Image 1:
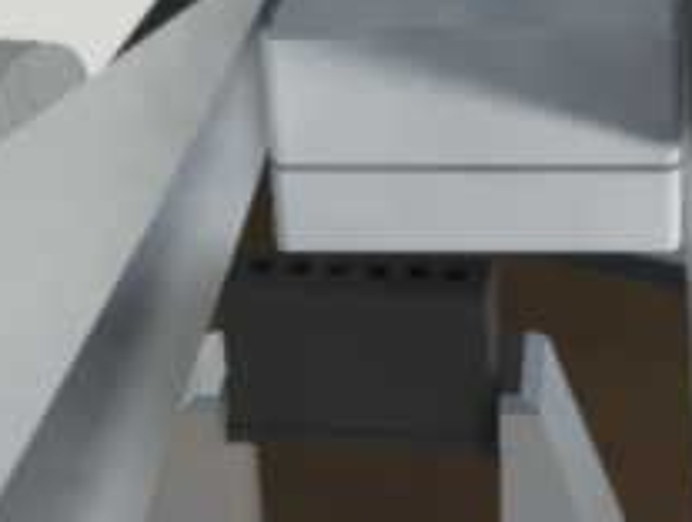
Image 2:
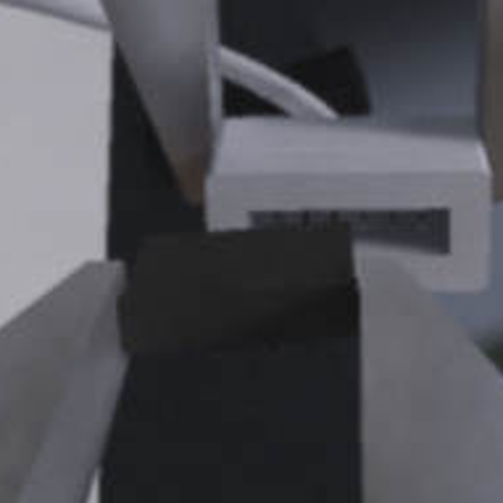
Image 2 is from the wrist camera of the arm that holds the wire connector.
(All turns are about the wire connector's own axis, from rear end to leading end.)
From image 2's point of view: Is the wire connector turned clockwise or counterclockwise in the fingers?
Counterclockwise
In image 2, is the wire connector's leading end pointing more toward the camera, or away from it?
Away
